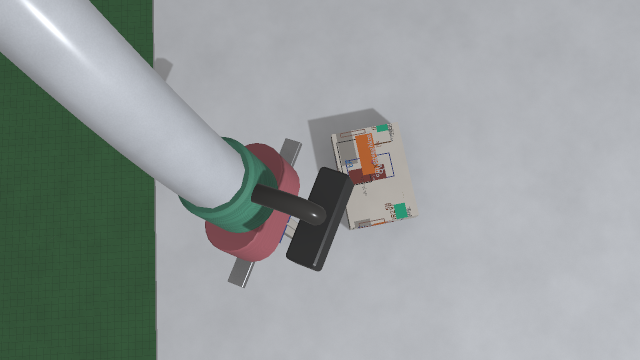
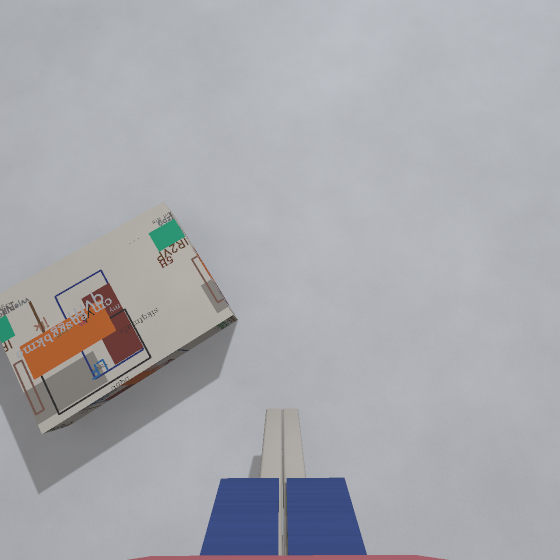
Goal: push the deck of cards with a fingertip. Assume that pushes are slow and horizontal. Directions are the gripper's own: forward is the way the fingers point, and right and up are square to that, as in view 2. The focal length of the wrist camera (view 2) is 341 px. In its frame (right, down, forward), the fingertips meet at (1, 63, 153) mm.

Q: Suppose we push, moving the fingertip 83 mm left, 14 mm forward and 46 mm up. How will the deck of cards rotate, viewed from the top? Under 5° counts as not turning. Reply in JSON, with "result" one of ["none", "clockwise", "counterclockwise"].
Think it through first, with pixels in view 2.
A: The push goes from (282, 420) to (109, 313).
In view 2, it goes mostly left.
The center of mass is at (117, 311). Projected to the push's height, it's at (113, 310).
The push's line passes through the center of mass.
Pushing left, through the center of mass, slides it with almost no turn.
Answer: {"result": "none"}
